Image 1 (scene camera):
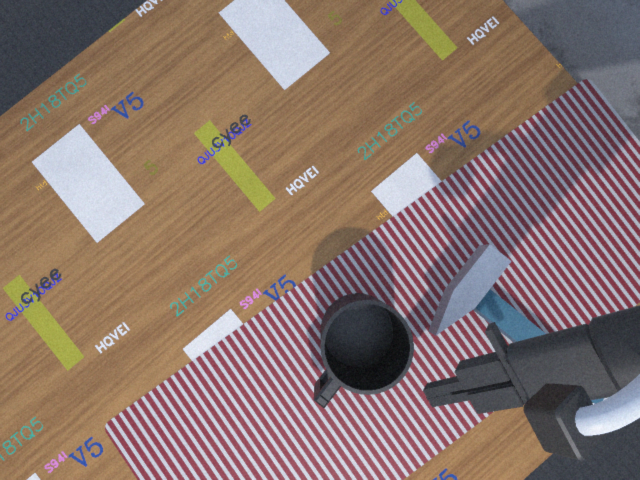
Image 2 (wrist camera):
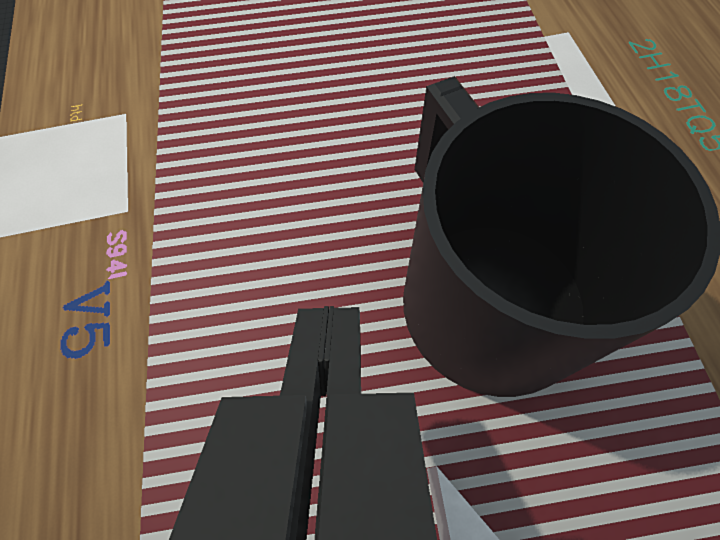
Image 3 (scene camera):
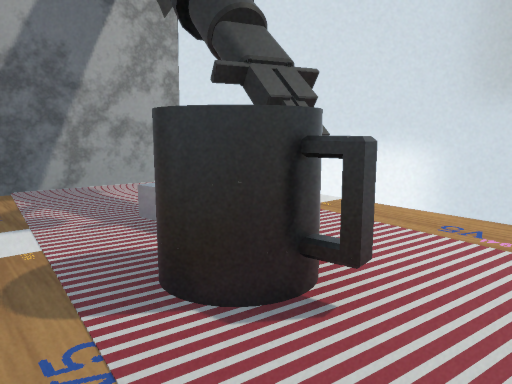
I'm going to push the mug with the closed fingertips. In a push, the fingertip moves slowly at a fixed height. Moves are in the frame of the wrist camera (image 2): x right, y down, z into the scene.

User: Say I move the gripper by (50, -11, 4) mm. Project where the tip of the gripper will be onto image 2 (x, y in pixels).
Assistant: (499, 284)

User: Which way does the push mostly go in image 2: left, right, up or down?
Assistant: right

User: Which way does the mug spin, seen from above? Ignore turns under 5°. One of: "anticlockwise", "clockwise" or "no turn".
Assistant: anticlockwise

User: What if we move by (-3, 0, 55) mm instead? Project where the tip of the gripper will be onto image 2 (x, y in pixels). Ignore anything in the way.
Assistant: (331, 307)

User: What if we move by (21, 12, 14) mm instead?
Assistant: (399, 354)
